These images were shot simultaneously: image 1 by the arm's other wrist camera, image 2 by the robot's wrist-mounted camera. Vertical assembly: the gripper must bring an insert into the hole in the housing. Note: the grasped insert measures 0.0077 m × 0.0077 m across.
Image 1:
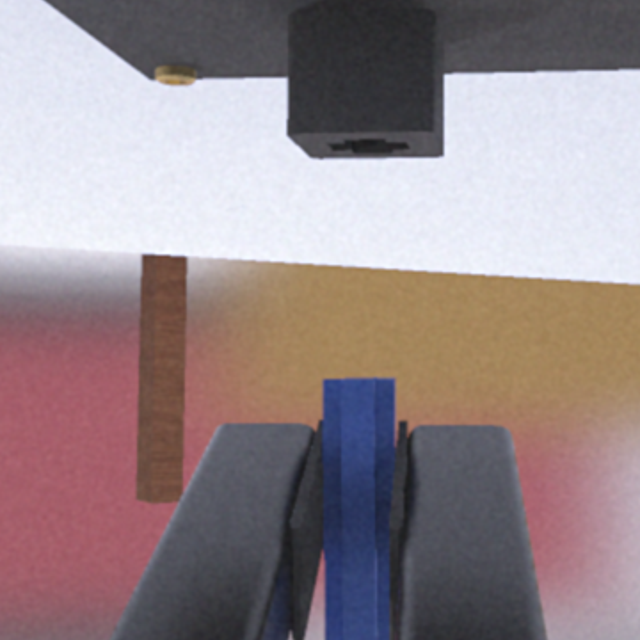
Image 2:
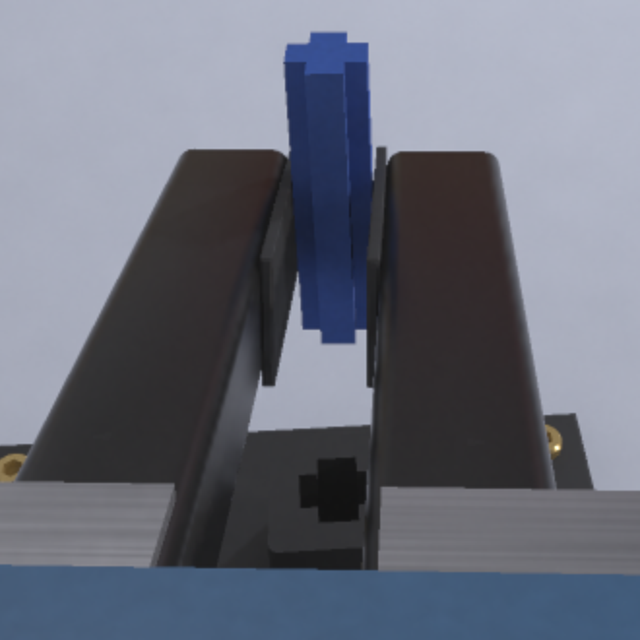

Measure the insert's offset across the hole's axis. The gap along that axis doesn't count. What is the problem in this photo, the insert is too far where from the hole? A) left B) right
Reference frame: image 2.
B

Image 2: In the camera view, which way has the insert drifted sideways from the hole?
To the right

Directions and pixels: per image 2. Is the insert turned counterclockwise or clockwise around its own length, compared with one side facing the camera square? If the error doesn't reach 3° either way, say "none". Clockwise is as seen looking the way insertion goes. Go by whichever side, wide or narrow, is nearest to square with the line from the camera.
Clockwise

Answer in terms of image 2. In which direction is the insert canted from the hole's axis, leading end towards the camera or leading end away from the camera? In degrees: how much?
2.2° towards

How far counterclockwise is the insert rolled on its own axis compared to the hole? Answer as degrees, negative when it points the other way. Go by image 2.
-4.8

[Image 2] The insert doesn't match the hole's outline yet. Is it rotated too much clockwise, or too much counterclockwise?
It's rotated too much clockwise.

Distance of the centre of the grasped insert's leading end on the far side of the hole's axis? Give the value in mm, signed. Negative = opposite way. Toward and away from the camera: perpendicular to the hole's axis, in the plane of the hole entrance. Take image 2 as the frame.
0.8

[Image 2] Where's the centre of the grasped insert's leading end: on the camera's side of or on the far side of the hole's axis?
Far side
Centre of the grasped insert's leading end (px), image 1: [359, 379]
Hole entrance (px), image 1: [368, 146]
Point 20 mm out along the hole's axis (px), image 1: [367, 330]
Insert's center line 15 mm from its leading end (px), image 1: [360, 519]
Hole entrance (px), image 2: [337, 489]
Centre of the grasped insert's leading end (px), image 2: [340, 317]
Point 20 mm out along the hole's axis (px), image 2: [332, 360]
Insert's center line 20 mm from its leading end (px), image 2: [332, 159]
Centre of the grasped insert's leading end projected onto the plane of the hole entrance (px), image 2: [346, 483]
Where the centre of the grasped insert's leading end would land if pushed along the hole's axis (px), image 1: [360, 147]
